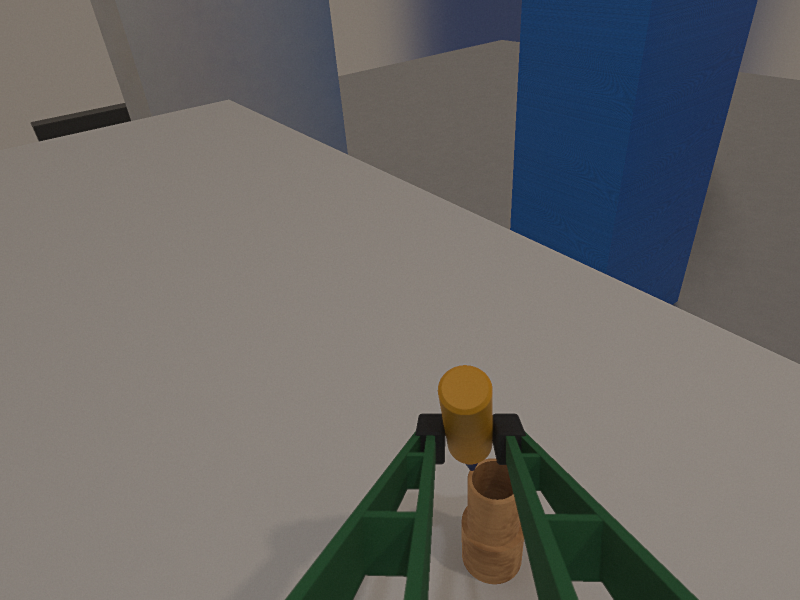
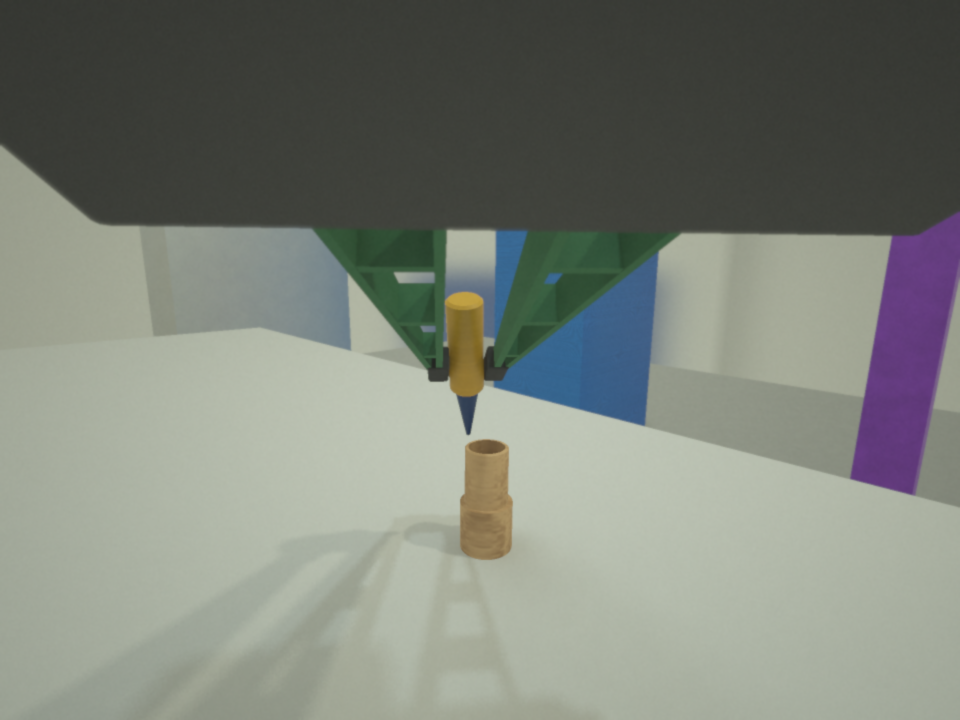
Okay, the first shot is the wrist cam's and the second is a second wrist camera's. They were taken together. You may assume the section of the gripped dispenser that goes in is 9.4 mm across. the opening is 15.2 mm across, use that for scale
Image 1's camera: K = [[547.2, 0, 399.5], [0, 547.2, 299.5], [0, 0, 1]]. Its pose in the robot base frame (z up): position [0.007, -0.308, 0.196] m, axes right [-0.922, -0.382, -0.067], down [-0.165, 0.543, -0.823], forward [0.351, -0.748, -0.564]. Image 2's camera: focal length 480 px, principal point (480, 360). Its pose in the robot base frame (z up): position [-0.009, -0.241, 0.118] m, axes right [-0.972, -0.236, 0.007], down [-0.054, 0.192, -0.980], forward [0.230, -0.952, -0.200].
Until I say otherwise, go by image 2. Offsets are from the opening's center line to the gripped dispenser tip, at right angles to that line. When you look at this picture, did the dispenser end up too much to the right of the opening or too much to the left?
left
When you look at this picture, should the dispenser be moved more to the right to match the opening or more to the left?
right
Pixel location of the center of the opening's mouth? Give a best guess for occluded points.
(486, 446)
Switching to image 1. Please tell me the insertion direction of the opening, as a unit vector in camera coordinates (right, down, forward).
[0.07, 0.82, 0.56]
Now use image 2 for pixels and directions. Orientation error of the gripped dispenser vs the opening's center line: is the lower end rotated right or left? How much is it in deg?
1 deg right
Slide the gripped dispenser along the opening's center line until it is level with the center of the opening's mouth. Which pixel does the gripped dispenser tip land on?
(468, 447)
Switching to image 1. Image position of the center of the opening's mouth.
(495, 479)
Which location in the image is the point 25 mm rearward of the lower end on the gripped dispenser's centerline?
(469, 440)
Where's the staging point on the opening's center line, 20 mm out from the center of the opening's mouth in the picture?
(497, 438)
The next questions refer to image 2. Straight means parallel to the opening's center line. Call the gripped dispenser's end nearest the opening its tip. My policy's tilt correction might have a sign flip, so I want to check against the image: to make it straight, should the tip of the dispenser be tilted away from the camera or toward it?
The tip should be tilted toward the camera.
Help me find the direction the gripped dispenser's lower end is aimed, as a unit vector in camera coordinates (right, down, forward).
[0.01, 0.84, 0.54]
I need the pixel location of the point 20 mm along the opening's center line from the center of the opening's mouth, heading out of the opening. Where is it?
(487, 399)
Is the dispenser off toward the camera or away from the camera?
toward the camera
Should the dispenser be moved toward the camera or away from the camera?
away from the camera
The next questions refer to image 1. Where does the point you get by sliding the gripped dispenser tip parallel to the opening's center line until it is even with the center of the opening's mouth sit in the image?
(471, 479)
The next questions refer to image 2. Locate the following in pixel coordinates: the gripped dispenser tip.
(468, 433)
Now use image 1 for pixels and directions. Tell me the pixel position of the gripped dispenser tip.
(472, 468)
